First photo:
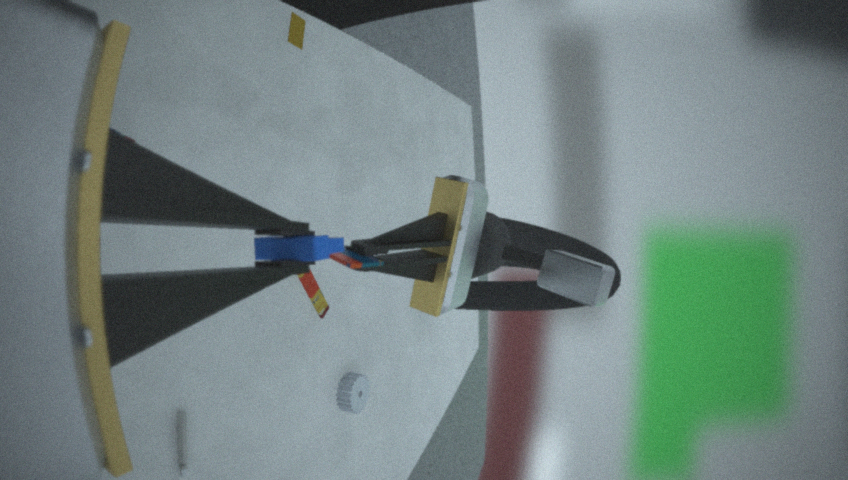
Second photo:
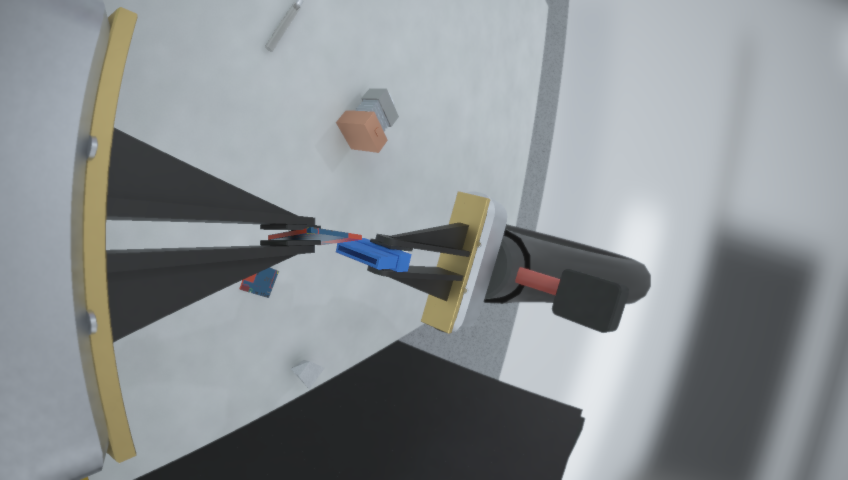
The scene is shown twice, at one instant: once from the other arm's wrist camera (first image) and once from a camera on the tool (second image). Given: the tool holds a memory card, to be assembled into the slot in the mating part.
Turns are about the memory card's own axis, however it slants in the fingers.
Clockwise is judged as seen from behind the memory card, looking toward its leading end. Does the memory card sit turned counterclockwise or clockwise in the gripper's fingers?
counterclockwise
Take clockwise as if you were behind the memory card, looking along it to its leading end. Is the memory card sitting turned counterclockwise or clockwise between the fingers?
counterclockwise
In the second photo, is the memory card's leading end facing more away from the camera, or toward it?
away
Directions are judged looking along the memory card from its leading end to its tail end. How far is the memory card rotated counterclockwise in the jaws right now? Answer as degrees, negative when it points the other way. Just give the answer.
-7
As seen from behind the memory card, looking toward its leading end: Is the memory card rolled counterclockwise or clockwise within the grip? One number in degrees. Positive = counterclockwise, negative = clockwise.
7
